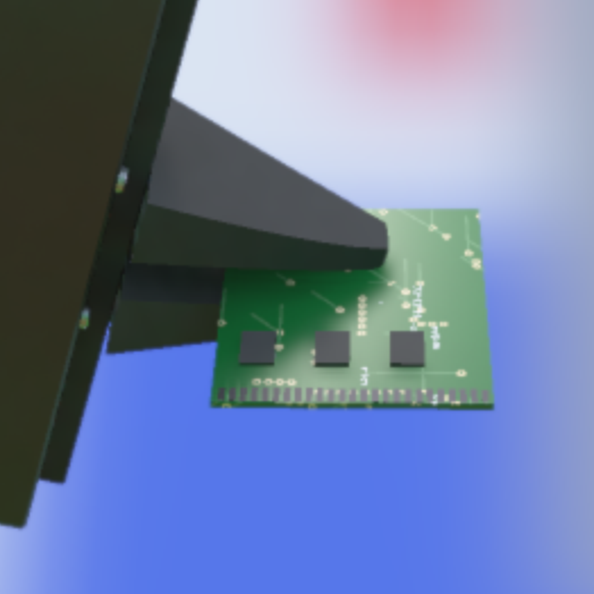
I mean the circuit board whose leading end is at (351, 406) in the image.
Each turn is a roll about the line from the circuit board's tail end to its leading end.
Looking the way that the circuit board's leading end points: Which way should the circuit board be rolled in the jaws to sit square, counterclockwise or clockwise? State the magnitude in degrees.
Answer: Counterclockwise, 17°

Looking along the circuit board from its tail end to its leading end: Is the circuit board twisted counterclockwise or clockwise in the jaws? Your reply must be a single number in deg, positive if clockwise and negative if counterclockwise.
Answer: 17

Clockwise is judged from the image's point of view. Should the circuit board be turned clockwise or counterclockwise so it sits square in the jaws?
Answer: Clockwise

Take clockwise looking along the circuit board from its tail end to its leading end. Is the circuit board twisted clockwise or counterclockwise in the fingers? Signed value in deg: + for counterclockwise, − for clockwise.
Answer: -17
